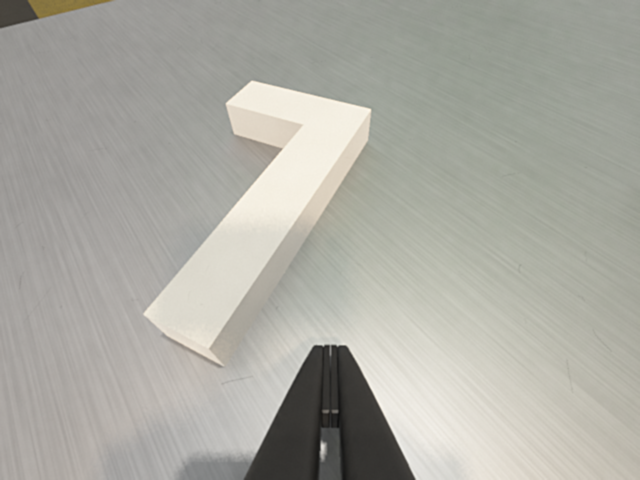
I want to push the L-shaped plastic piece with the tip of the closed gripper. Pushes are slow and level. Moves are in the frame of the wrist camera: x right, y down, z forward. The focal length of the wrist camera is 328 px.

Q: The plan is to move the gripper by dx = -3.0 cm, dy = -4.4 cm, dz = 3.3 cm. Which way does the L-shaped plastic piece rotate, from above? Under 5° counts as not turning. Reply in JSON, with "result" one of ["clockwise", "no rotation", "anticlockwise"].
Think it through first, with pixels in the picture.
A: The push goes from [330, 350] to [264, 235].
In the picture, it goes mostly up.
The center of mass is at [284, 176].
The push's line passes left of the center of mass.
Pushing up, left of the center of mass, turns it clockwise.
Answer: {"result": "clockwise"}
